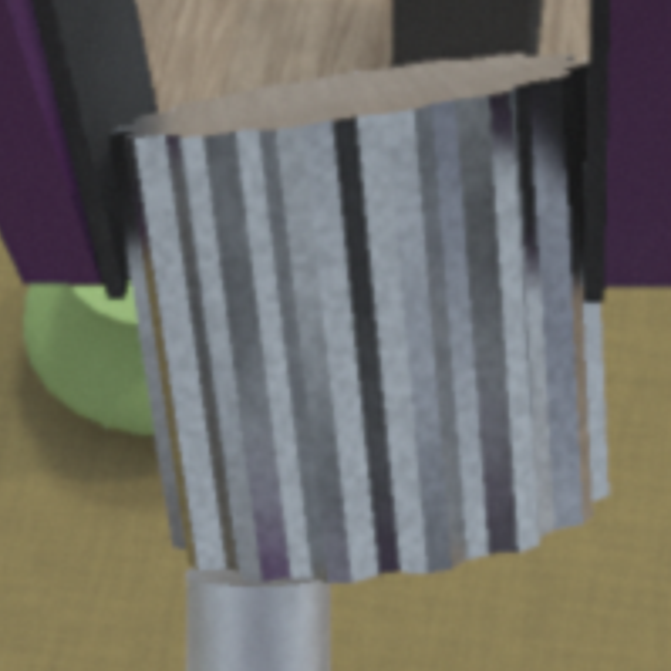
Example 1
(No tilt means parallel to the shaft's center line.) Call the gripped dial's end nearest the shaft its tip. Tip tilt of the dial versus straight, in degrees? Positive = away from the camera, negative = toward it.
+6.3°

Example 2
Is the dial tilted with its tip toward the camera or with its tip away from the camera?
It's tilted 6.3° with its tip away from the camera.

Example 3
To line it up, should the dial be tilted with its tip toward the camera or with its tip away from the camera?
Tilt it 6.3° with its tip toward the camera.

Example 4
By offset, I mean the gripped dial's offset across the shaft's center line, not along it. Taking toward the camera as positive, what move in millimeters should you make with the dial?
-3 mm

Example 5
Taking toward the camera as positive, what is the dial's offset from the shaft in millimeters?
3 mm

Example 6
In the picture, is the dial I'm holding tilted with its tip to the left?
No

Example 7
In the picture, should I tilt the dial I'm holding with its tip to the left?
Yes

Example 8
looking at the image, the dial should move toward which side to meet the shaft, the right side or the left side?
the left side

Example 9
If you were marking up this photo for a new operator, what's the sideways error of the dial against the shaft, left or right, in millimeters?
Right, 7 mm
